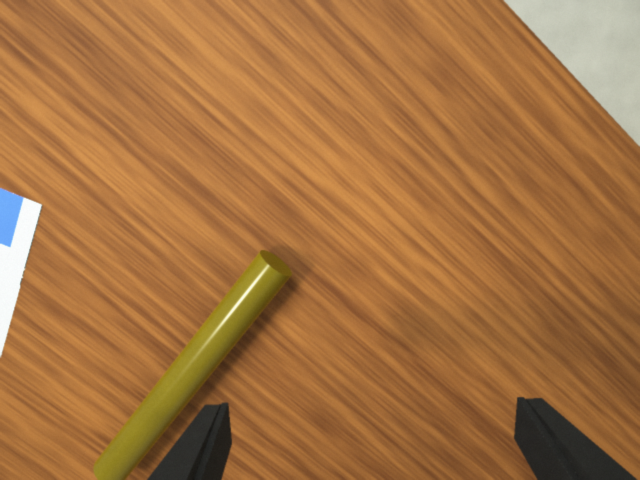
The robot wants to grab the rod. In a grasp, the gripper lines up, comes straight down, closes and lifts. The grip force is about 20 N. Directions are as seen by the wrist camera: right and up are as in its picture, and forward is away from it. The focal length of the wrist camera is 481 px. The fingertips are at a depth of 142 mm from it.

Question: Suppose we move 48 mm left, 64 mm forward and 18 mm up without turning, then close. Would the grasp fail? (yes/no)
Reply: no

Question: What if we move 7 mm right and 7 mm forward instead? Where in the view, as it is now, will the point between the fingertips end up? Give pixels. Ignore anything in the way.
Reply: (391, 411)

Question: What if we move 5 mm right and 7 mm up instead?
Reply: (388, 396)
